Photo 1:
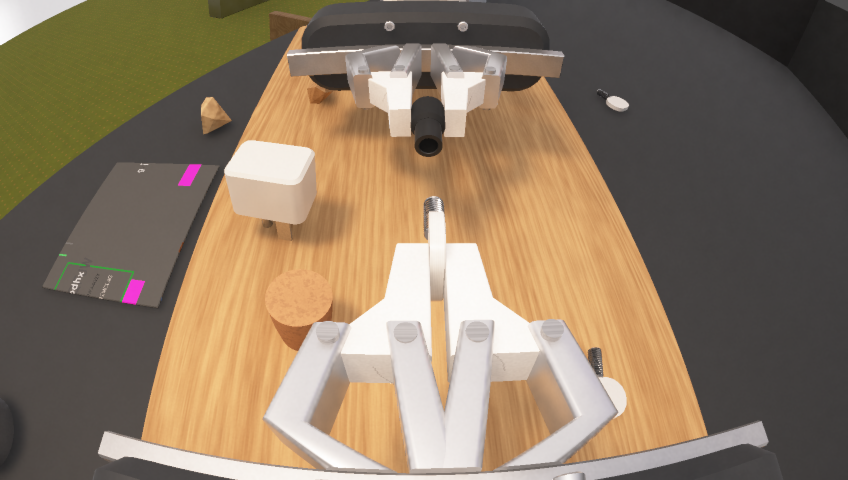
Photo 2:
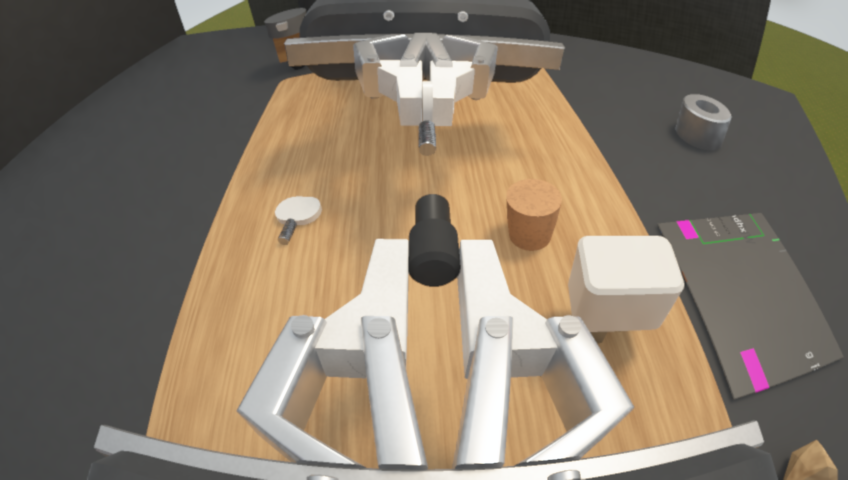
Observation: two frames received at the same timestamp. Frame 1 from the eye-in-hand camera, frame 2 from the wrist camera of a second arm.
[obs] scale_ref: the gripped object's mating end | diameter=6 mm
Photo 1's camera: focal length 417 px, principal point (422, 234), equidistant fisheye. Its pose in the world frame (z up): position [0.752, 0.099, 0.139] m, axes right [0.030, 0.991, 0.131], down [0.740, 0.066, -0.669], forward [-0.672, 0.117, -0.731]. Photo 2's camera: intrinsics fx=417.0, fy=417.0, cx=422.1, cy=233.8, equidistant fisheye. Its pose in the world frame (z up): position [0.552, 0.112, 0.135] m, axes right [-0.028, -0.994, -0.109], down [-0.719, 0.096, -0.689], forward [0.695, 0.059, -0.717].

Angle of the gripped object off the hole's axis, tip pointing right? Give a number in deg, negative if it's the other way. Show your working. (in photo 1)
Tip at (433, 203)
20 mm back along its center line: (435, 253)
If it were straight, that would be at (435, 259)
The difference has a component of 0.5 px right
At about 3.93 px/mm, that's 0.5 / 3.93 = 0.1 mm
Its tail end leans asin(0.1 / 20) = 0° that way
Answer: 0

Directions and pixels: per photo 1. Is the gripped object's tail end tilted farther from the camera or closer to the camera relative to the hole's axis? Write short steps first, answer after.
Tip at (433, 203)
20 mm back along its center line: (435, 253)
If it were straight, that would be at (435, 259)
The difference has a component of 5.3 px closer to the camera
At about 2.37 px/mm, that's 5.3 / 2.37 = 2.2 mm
Its tail end leans asin(2.2 / 20) = 6° that way, so its tip points farther from the camera
Answer: closer

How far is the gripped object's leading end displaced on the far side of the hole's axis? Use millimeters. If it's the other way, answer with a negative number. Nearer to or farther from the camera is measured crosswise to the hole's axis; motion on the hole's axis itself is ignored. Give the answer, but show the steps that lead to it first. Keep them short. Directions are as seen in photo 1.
Photo 1: tip at (433, 203), hole at (428, 146)
Photo 2: tip at (427, 149), hole at (432, 207)
Let g be the gap along the axis, d the offset away from photo 1's camera, and s the offset to the right in photo 1
s ≈ 1.0 mm
In photo 1 it looks 16.5 mm out along the axis: 0.61 g + 0.79 d = 16.5
In photo 2 it looks 18.9 mm out along the axis: 0.65 g - 0.76 d + 0.08 s = 18.9
Solving: g = 28.1 mm, d = -0.8 mm
Answer: -0.8
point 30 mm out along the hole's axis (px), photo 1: (430, 210)
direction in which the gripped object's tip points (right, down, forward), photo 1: [-0.01, -0.69, 0.73]
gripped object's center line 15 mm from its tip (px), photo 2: (426, 123)
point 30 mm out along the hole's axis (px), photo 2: (430, 148)
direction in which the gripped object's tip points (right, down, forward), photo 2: [0.00, 0.77, -0.64]
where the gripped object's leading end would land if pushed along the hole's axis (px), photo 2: (428, 204)
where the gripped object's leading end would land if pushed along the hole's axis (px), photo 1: (431, 144)

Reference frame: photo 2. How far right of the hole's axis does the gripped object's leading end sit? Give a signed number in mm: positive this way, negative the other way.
-1.0

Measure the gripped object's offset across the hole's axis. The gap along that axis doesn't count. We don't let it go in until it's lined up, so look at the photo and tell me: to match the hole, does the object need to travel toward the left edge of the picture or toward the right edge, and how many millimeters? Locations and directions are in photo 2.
Toward the right edge, 1.0 mm
